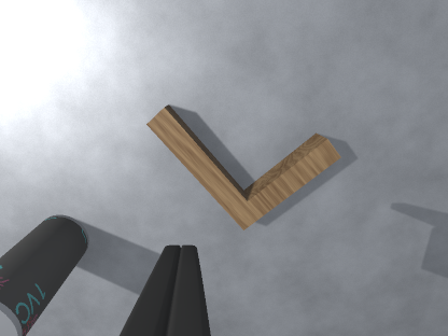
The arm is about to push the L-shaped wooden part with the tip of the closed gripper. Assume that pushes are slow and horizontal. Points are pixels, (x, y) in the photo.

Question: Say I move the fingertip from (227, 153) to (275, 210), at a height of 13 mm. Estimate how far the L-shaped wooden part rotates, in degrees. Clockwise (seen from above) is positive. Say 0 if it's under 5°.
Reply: 0
